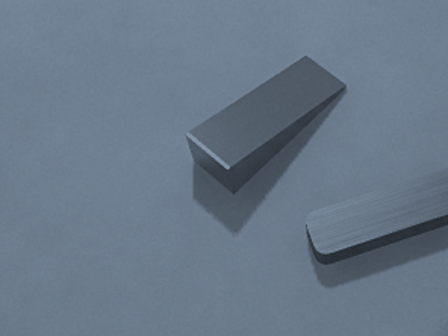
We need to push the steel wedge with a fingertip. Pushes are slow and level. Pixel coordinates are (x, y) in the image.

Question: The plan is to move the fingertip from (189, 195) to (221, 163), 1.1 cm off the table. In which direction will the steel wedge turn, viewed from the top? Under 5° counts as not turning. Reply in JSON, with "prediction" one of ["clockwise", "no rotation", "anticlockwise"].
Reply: {"prediction": "no rotation"}
